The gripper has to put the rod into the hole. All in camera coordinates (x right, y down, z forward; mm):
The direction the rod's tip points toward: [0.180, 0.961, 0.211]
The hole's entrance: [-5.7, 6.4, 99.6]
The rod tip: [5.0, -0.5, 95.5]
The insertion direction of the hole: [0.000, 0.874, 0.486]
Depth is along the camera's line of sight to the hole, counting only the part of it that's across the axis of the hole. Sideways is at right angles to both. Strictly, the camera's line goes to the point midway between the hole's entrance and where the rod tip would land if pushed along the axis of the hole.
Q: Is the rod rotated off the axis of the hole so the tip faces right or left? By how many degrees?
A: right, 10°
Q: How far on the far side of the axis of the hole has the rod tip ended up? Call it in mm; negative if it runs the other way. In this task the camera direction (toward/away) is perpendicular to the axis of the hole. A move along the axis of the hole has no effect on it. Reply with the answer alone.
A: -0.3
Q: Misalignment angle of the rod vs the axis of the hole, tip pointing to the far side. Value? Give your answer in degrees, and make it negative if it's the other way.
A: -17
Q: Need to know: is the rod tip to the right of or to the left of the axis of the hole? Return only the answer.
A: right
